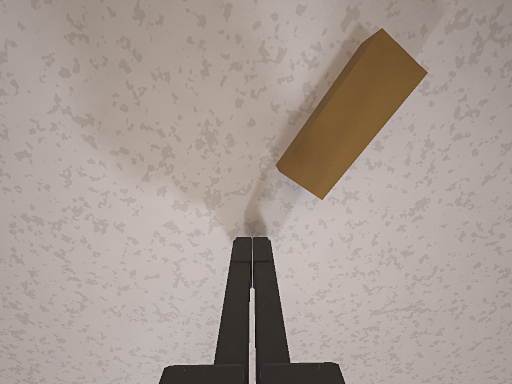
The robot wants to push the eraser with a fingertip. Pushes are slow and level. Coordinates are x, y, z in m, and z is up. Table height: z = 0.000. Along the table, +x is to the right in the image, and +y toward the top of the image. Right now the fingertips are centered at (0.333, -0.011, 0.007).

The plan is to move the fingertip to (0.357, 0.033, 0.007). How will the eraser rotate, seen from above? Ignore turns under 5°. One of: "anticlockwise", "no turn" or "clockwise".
no turn

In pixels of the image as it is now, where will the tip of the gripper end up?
(304, 168)

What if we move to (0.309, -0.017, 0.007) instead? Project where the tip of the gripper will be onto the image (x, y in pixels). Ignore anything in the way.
(207, 259)

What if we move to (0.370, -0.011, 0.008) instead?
(322, 250)
